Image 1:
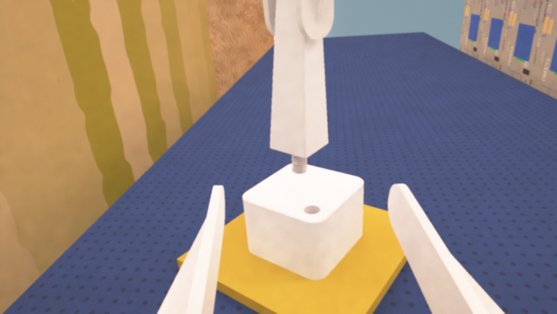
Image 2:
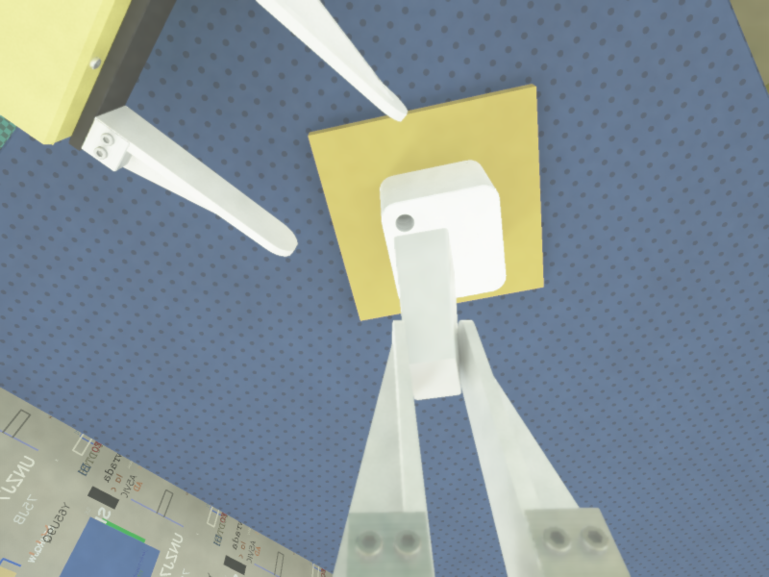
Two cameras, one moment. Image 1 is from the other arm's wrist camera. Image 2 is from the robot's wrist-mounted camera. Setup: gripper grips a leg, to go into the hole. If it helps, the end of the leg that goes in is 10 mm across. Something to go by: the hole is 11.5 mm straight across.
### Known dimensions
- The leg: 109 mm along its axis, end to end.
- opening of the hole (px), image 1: (311, 209)
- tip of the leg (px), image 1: (299, 170)
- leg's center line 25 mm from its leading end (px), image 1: (299, 135)
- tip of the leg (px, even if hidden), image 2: (423, 240)
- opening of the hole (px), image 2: (404, 223)
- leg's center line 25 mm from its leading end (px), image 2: (425, 262)
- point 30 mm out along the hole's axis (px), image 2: (408, 246)
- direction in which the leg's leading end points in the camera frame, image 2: [0.03, -0.52, 0.85]
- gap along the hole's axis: 26.8 mm
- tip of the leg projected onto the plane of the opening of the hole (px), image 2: (418, 219)
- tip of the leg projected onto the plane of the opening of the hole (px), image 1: (301, 206)
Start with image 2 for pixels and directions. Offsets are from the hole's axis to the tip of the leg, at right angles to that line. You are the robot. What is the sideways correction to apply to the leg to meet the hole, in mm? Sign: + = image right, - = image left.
-8.2 mm
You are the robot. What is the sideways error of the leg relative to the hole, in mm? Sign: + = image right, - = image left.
+8.2 mm
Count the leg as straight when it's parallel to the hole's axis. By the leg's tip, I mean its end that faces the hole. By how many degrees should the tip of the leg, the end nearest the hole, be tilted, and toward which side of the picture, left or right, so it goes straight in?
3° to the left
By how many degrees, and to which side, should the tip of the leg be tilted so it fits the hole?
3° to the left
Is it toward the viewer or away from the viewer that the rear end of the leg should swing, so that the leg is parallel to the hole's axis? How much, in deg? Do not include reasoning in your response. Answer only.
away, 1°
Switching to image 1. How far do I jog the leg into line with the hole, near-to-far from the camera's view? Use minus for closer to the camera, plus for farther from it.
-4.2 mm
